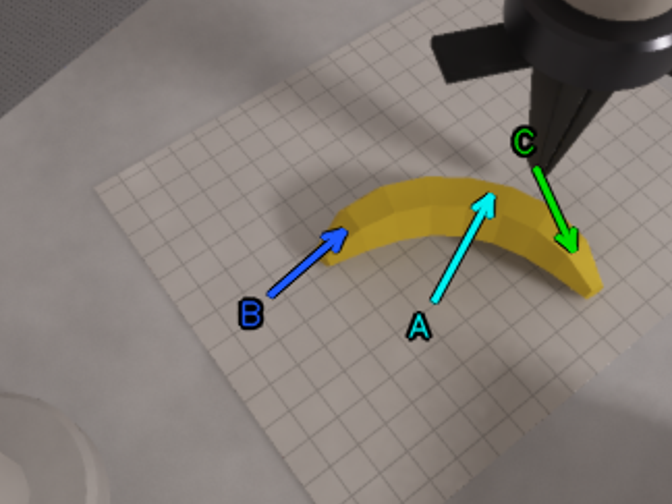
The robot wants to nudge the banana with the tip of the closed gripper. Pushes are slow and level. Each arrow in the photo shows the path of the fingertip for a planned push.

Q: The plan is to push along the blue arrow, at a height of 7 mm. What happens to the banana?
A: It slides, and turns clockwise by about 10° (seen from above).
